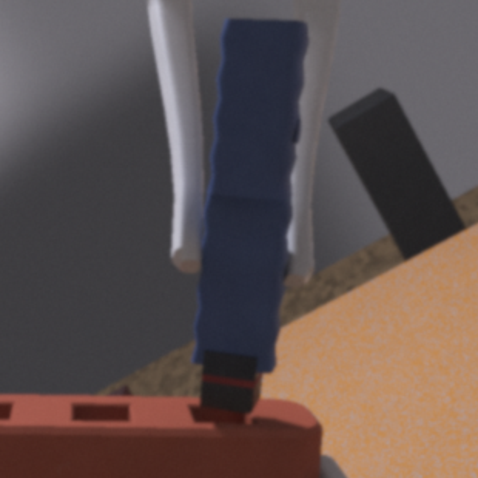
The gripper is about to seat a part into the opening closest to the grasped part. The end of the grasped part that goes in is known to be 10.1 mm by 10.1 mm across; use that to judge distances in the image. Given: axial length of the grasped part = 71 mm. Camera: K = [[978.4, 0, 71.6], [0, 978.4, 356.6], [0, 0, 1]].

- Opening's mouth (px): (221, 413)
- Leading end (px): (230, 403)
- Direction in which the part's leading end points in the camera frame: [-0.05, 0.96, 0.28]
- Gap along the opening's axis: 3.1 mm
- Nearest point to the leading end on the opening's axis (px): (222, 398)
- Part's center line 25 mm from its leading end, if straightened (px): (237, 276)
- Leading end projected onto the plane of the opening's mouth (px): (229, 418)
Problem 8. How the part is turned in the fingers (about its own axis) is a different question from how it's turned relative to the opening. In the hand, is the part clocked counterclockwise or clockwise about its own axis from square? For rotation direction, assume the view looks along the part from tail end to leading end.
Clockwise
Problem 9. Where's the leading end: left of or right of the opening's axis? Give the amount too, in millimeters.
Right, 1.6 mm
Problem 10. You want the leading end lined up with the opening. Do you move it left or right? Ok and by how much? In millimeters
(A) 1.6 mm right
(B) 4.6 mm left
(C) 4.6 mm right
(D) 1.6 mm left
D
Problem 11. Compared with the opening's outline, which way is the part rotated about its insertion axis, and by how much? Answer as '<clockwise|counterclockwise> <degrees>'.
clockwise 20
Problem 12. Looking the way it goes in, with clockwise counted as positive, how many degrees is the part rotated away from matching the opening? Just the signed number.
+20
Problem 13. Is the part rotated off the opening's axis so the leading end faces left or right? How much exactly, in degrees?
Left, 2 deg
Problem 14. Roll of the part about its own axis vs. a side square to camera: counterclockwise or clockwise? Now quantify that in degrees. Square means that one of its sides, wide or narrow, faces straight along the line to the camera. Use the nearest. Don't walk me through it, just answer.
Clockwise, 9 deg
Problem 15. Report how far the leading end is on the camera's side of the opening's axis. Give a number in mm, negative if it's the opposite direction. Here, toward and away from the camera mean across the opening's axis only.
2.6
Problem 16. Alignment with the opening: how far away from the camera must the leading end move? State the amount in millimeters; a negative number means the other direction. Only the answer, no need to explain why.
2.6
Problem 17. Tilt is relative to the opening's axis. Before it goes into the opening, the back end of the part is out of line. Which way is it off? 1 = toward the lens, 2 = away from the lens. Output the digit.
1
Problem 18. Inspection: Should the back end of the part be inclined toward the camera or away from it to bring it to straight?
The back end should be inclined 2° away from the camera.
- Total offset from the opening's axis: 3.1 mm
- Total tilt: 3 deg
